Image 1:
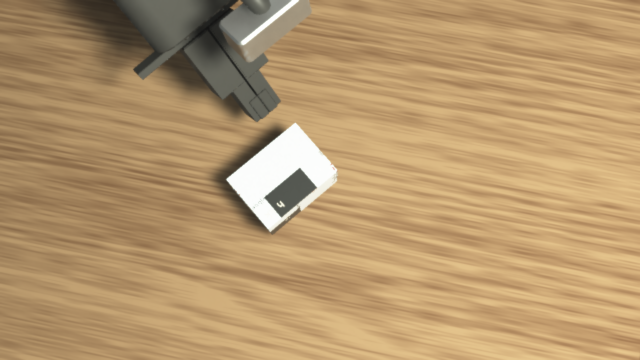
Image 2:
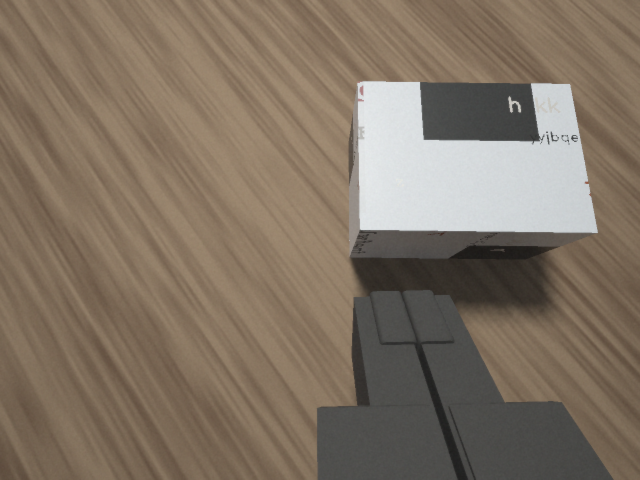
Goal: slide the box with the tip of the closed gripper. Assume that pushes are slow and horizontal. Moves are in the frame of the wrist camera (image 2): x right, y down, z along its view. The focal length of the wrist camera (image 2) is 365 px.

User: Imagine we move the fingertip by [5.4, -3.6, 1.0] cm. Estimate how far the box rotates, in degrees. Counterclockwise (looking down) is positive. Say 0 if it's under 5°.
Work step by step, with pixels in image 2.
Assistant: The push goes from [397, 324] to [551, 209].
In image 2, it goes mostly right.
The center of mass is at [449, 178]. Projected to the push's height, it's at [465, 159].
The push's line passes below the center of mass.
Pushing right, below the center of mass, turns it counterclockwise.
Answer: 19

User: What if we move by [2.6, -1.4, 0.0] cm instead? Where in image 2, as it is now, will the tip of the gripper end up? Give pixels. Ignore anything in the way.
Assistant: [480, 278]

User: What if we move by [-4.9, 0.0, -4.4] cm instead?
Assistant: [188, 378]

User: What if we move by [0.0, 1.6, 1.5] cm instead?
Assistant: [388, 359]
